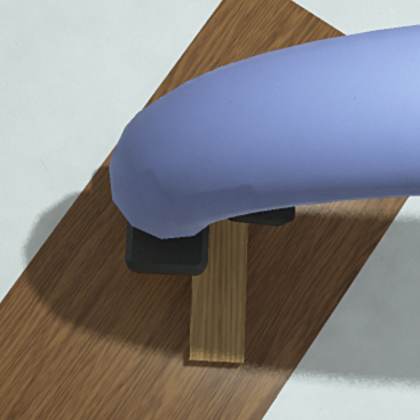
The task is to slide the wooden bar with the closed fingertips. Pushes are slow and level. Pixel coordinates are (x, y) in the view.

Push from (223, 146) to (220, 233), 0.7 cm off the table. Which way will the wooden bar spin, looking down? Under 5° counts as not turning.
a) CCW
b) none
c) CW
b
